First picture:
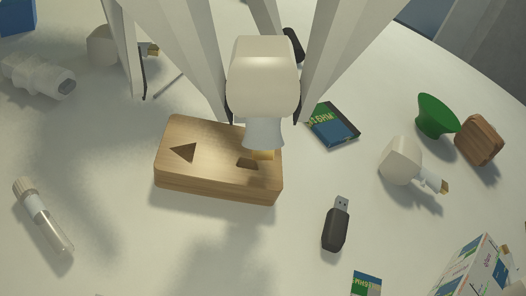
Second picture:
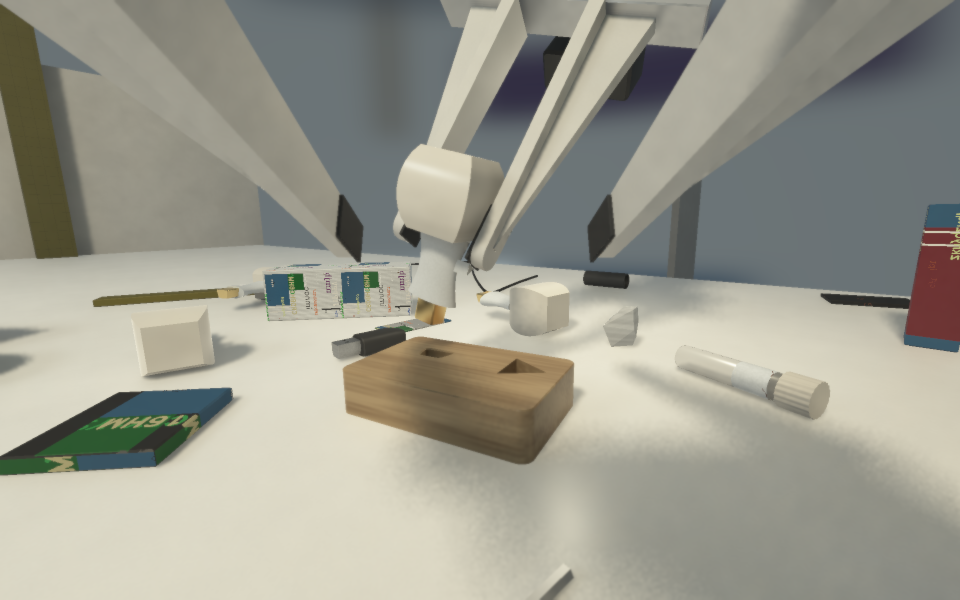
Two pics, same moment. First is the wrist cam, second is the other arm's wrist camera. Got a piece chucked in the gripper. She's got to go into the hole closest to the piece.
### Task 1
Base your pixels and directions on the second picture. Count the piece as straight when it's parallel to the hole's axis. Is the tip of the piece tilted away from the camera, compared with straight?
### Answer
Yes
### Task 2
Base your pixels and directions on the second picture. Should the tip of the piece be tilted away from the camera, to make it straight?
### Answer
No
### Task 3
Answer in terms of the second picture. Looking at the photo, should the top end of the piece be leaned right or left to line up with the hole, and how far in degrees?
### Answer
Left, 13°
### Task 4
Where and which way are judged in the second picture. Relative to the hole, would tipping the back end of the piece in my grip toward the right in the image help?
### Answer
No
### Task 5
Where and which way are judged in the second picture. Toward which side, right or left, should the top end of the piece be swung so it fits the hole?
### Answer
left
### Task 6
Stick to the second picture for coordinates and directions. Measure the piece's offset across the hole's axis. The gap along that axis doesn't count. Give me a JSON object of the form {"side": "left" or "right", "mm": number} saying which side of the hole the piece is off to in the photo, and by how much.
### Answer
{"side": "left", "mm": 2.6}
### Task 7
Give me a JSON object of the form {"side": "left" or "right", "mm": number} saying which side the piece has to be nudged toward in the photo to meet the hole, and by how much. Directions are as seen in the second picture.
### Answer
{"side": "right", "mm": 2.6}
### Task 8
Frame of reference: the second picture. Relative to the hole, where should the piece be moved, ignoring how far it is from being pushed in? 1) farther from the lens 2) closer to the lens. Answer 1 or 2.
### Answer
2
